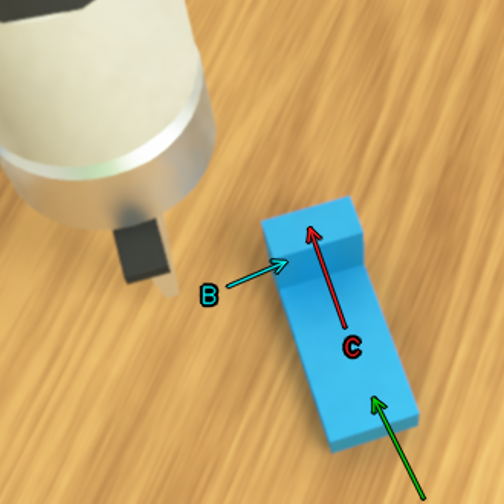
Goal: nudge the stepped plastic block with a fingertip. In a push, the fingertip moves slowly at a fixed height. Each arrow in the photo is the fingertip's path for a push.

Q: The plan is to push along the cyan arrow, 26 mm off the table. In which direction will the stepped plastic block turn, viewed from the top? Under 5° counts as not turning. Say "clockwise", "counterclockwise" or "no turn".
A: clockwise
